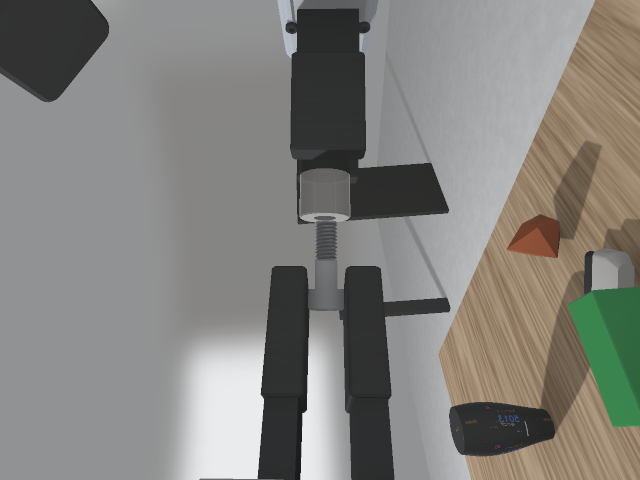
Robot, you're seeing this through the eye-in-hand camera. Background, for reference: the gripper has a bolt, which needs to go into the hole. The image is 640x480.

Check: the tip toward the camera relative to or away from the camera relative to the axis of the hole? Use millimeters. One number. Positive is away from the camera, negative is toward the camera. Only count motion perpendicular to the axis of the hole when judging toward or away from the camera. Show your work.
Tip at (326, 221), hole at (324, 218)
Gap along the axis ≈ 4.4 mm
Pushed straight in, it lands at (326, 205)
Its miss has a component of 12.7 px toward the camera
Scale that way ≈ 0.76 px/mm
Offset = 12.7 / 0.76 = 16.7 mm
Answer: -16.7
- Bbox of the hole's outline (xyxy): [313, 215, 335, 220]
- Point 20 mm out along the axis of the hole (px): (324, 283)
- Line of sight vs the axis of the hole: 78°
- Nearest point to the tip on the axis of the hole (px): (324, 232)
